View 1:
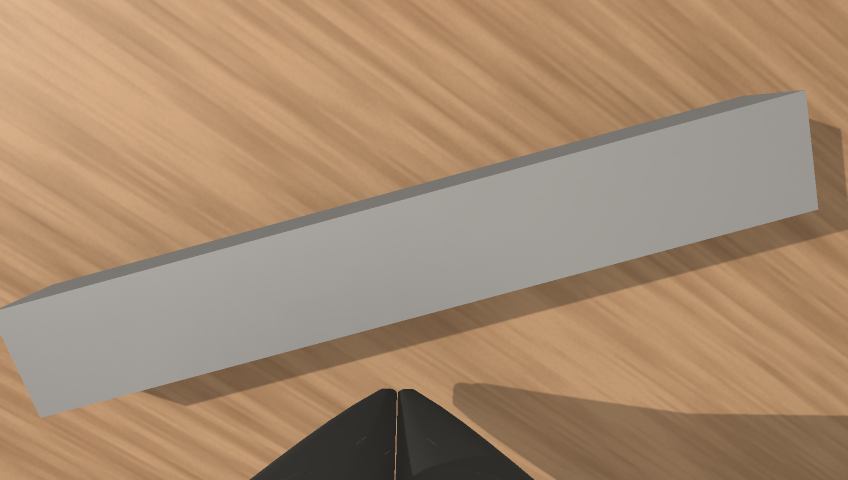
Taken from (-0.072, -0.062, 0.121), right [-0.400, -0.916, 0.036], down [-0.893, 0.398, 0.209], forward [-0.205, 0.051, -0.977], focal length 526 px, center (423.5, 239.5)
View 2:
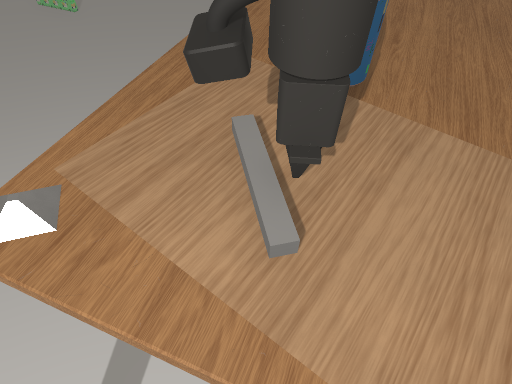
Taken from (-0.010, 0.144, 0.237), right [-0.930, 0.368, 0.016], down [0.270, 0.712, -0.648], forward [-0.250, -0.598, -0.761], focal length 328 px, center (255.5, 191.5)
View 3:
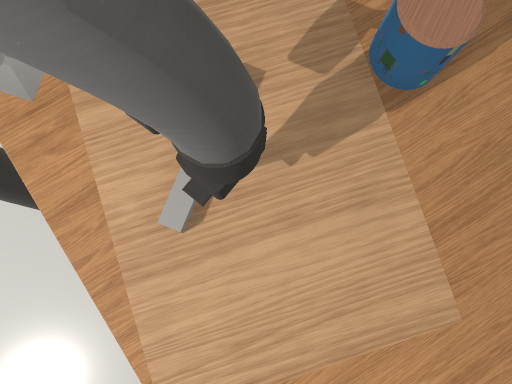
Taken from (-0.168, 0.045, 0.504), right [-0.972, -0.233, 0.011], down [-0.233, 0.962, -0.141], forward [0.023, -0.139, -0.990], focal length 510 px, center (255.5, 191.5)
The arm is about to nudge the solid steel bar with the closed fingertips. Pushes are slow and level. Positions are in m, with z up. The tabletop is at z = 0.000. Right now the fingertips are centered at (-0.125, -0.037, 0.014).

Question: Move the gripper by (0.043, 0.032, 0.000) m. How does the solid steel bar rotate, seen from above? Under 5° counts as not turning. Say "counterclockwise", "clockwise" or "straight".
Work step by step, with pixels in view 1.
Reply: The push goes from (397, 400) to (171, 288).
In view 1, it goes mostly left.
The center of mass is at (407, 249). Projected to the push's height, it's at (407, 255).
The push's line passes below the center of mass.
Pushing left, below the center of mass, turns it clockwise.
Answer: clockwise
